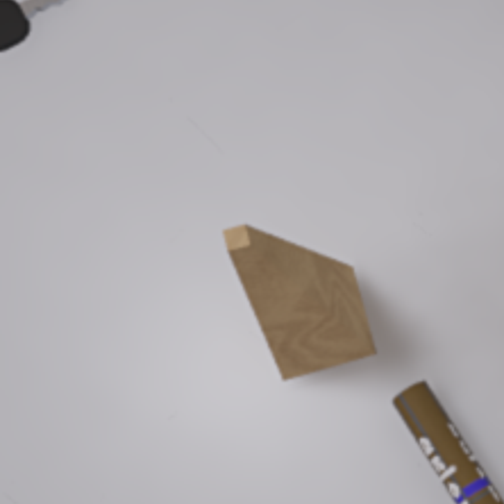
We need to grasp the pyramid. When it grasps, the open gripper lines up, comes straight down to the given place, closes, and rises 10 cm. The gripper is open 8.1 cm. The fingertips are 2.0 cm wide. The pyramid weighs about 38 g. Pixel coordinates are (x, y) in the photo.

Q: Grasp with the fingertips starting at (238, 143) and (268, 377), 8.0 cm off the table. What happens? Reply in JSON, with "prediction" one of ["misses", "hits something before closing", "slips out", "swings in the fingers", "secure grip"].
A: {"prediction": "secure grip"}
